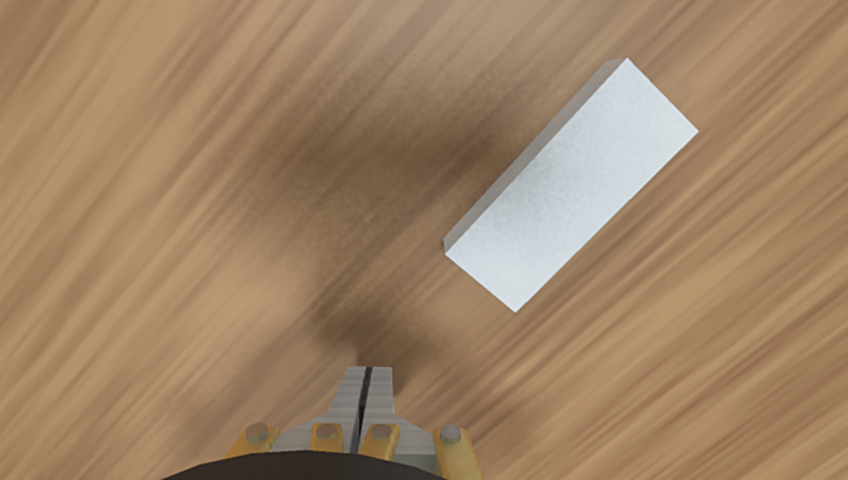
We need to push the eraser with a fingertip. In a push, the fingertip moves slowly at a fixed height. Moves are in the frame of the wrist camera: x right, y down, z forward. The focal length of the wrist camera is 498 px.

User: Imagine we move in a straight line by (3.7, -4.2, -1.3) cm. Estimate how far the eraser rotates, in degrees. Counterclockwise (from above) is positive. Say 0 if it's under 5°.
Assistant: 0
